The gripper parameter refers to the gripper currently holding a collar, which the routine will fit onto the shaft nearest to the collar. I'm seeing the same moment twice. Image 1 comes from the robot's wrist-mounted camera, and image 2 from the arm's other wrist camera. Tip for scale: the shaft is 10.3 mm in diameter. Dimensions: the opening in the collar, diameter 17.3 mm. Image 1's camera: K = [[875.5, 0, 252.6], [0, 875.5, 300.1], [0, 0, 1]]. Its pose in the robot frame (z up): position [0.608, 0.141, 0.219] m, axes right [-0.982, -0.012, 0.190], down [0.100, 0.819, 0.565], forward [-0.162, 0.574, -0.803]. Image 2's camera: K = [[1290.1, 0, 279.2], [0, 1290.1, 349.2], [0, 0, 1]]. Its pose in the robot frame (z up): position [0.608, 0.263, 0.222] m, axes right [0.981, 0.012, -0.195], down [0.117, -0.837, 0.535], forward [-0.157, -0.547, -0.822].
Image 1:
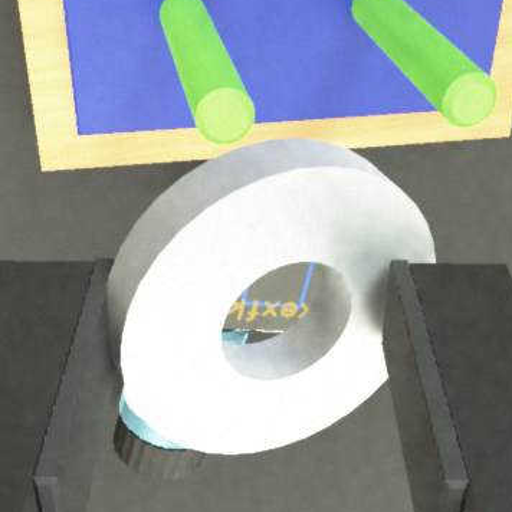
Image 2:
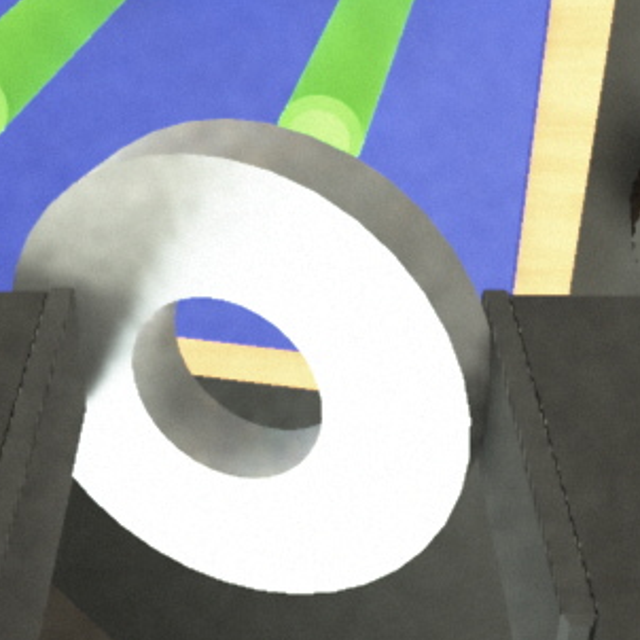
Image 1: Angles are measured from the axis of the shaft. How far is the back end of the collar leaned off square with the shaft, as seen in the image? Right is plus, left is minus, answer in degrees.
11°
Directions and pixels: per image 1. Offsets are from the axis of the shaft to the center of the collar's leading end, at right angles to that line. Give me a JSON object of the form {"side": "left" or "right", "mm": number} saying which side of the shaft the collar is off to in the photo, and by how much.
{"side": "left", "mm": 4.0}
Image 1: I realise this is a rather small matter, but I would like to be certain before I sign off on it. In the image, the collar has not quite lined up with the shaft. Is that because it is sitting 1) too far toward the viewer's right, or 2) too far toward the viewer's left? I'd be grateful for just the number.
2
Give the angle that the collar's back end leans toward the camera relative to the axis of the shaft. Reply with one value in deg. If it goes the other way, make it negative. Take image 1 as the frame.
-5
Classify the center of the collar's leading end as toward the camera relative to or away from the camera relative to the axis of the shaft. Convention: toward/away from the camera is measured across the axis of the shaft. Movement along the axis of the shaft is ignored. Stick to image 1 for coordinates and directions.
Away
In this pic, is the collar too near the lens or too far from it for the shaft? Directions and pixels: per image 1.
Too far
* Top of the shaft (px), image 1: [226, 119]
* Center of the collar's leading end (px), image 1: [261, 288]
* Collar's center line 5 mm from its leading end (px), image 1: [277, 310]
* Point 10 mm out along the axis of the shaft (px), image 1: [236, 144]
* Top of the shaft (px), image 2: [317, 140]
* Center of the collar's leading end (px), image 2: [264, 344]
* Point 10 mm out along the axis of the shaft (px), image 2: [302, 176]
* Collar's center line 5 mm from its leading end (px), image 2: [239, 373]
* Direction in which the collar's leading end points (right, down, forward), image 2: [0.40, -0.48, 0.78]
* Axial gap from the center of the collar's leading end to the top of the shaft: 47.8 mm
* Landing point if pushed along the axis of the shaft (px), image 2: [348, 127]
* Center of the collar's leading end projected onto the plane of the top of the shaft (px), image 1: [205, 132]
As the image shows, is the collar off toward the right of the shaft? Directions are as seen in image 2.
Yes
